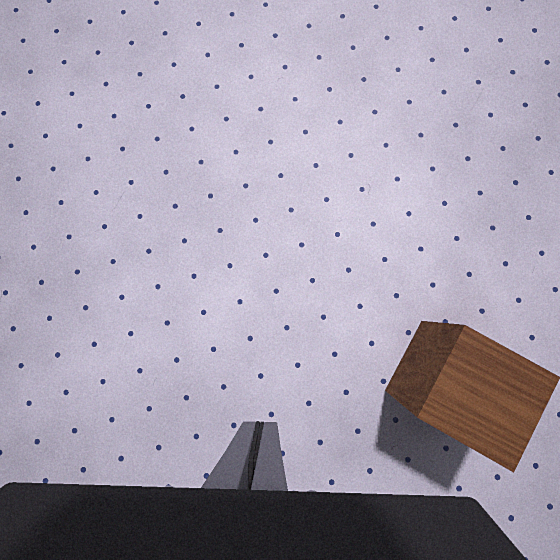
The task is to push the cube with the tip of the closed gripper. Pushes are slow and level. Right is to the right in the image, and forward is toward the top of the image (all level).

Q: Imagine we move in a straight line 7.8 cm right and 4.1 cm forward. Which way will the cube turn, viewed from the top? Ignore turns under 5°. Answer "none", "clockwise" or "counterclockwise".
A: clockwise

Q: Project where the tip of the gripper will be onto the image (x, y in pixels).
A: [440, 344]

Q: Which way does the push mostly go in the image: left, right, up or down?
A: right

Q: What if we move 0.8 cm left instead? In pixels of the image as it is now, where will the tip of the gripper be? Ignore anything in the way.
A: [241, 440]

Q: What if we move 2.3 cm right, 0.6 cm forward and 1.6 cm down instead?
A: [310, 414]

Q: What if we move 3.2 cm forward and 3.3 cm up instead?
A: [252, 383]

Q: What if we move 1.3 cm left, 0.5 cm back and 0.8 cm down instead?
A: [232, 445]

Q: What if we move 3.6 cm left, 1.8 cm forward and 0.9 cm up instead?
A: [170, 403]

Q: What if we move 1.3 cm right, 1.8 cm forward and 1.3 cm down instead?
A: [289, 389]
